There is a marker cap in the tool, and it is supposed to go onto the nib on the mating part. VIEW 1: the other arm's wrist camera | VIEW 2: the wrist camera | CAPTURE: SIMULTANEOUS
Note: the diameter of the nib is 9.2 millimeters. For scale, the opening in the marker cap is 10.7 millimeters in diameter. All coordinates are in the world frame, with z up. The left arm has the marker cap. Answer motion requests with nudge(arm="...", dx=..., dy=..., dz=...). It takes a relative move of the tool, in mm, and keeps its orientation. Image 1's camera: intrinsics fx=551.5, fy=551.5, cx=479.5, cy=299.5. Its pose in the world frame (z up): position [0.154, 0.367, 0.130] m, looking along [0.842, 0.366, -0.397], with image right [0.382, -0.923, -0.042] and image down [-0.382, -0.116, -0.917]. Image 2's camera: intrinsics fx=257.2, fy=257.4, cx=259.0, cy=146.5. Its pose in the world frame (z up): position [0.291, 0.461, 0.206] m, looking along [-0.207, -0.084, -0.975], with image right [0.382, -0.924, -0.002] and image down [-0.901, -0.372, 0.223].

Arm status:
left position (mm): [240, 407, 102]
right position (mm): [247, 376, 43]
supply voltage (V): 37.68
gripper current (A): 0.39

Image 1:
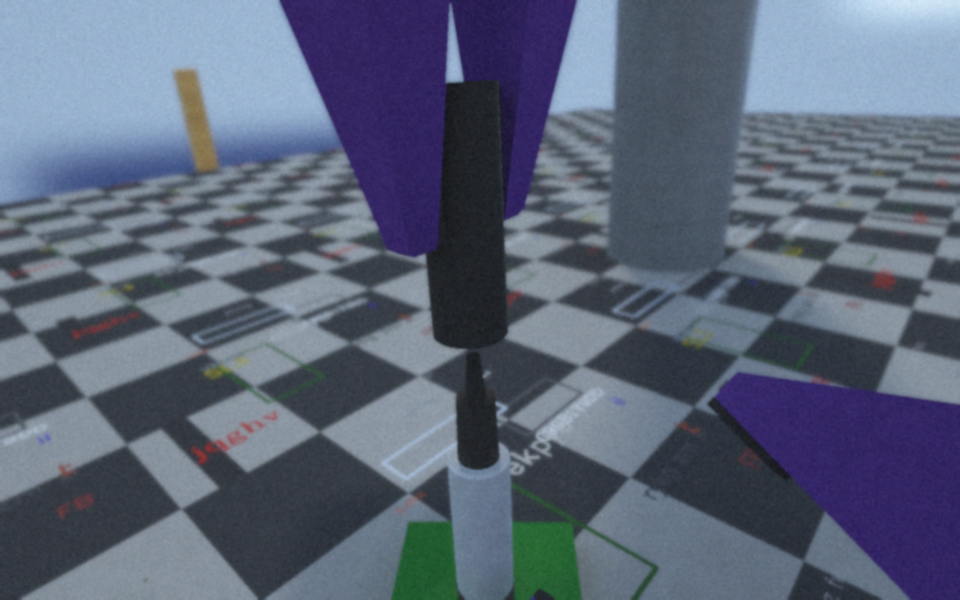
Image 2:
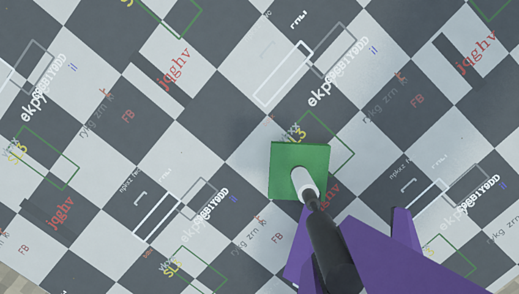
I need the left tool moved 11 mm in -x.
nudge(arm="left", dx=-11, dy=0, dz=0)

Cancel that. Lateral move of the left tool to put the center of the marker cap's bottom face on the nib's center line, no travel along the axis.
nudge(arm="left", dx=3, dy=1, dz=0)
